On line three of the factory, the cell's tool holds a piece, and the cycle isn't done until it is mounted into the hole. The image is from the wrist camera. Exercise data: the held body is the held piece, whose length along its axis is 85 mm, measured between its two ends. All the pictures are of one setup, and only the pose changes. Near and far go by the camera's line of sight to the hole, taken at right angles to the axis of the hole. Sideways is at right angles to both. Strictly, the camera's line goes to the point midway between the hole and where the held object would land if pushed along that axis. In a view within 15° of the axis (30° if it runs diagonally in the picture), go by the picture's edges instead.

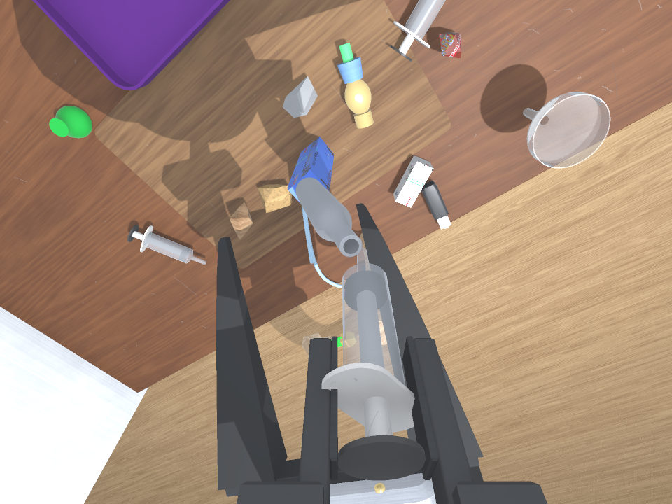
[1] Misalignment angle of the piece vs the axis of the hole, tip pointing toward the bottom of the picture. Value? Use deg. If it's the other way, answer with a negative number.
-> -16
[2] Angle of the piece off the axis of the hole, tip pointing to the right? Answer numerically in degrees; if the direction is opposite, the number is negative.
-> 12
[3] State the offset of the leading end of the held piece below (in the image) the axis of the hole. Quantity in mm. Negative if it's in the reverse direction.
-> 1.8
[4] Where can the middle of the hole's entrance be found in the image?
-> (351, 246)
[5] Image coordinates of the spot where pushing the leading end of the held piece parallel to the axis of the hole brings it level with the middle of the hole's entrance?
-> (360, 249)

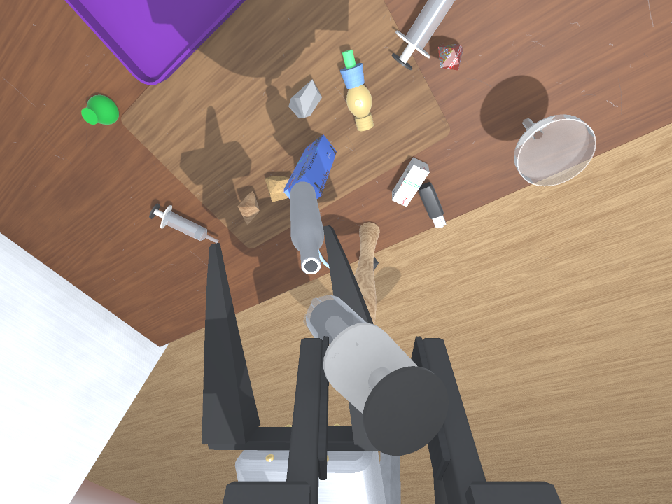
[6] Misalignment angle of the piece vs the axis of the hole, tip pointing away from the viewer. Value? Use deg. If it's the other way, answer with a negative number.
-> 16
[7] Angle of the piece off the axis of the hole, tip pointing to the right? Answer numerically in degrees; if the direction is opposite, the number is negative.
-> -12
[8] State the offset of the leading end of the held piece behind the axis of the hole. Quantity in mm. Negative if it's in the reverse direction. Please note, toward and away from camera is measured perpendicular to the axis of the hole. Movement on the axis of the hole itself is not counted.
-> 3.4
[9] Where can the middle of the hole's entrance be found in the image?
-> (311, 266)
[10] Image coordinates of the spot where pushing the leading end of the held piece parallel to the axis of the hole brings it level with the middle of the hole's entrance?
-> (312, 272)

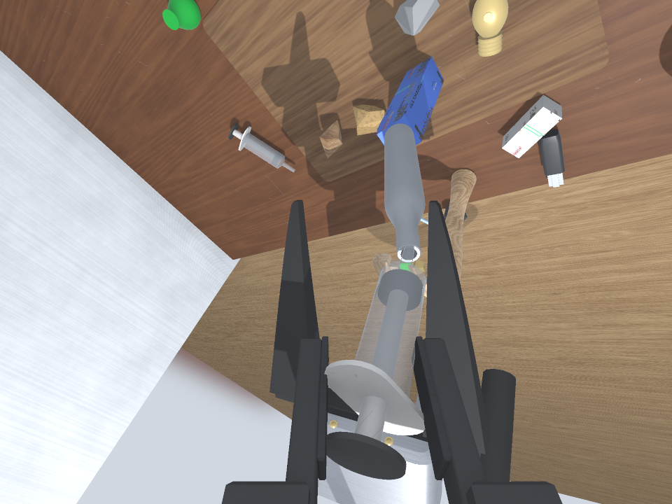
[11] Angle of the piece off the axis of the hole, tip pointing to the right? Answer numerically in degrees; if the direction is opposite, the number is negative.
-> 11
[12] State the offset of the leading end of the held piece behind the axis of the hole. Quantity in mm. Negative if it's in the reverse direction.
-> -3.4
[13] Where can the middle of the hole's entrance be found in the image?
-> (408, 254)
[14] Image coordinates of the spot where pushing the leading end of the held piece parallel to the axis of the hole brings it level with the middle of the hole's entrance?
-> (409, 247)

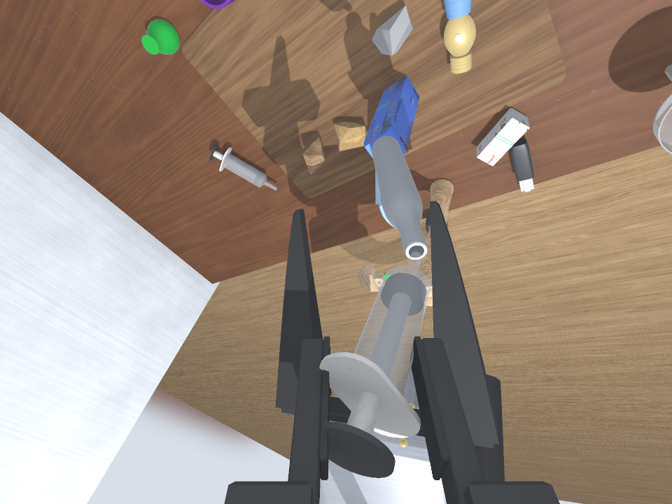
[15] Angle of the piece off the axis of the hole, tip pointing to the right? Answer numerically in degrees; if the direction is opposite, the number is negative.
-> 20
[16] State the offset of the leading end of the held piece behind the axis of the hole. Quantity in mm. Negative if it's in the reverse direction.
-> -4.4
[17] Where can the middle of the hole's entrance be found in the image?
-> (416, 251)
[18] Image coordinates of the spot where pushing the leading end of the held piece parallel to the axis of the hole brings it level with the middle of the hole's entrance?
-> (413, 244)

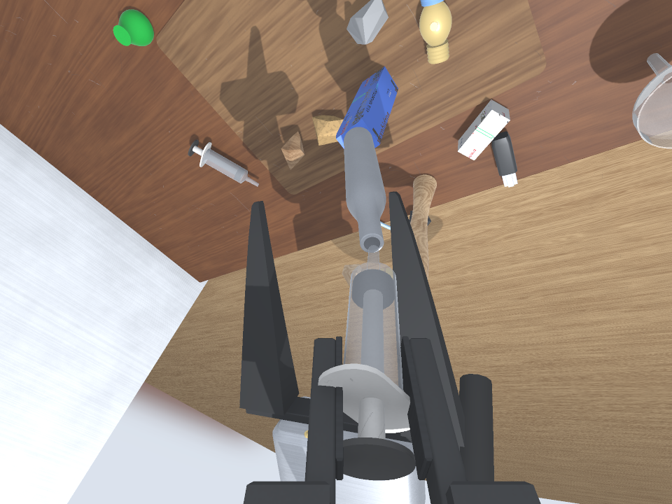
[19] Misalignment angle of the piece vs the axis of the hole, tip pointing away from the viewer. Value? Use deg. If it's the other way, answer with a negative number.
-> -1
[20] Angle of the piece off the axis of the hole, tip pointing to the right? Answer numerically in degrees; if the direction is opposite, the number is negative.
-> 5
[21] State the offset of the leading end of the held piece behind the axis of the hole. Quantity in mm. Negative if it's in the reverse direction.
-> 2.6
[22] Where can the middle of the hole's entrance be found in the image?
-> (372, 243)
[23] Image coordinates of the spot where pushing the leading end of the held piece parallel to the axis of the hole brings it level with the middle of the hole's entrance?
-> (373, 248)

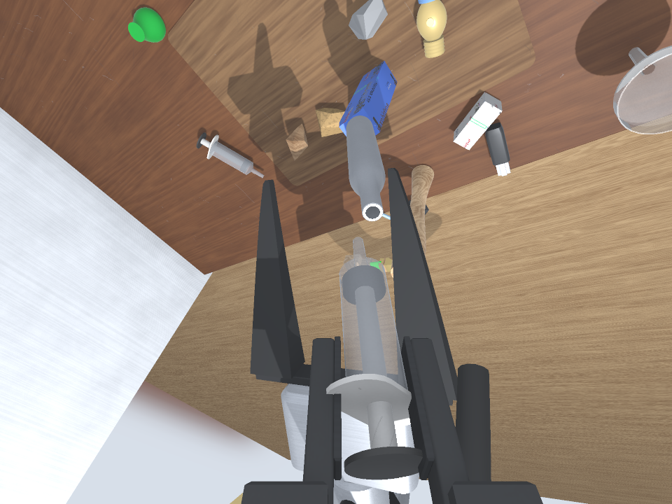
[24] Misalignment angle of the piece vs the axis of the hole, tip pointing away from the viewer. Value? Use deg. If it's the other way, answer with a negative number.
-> -7
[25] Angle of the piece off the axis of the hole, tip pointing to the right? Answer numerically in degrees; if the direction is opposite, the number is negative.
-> -1
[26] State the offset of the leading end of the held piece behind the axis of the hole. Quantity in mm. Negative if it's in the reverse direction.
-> -1.6
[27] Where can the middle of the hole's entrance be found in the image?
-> (372, 212)
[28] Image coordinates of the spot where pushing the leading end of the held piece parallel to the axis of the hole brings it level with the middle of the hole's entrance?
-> (355, 212)

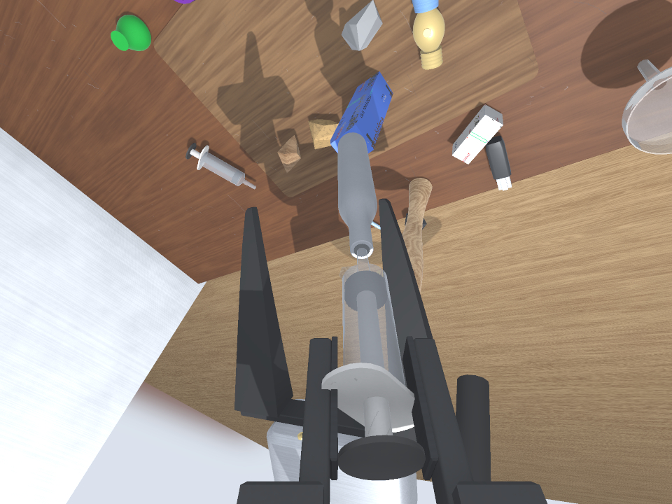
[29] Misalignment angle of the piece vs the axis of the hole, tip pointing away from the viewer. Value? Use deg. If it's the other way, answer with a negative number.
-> 0
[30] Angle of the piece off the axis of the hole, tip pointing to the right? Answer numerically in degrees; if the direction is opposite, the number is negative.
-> 0
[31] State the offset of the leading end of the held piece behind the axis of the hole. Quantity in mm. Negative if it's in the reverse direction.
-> 0.0
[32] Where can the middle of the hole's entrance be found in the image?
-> (361, 250)
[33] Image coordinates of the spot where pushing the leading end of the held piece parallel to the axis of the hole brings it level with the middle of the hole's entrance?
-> (361, 250)

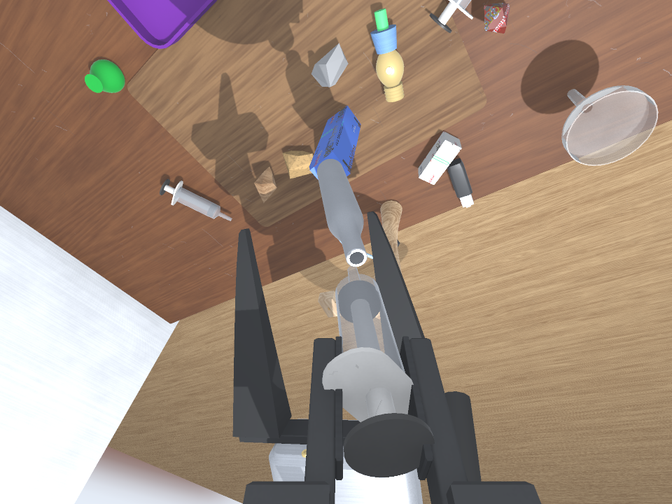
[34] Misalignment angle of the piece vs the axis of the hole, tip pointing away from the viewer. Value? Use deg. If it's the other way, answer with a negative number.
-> 5
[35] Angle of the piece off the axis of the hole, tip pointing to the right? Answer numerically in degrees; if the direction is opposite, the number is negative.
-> 2
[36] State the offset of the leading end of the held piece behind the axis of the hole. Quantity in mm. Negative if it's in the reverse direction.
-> -1.2
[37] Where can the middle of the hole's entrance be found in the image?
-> (356, 258)
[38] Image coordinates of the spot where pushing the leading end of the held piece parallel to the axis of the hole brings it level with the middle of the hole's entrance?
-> (349, 258)
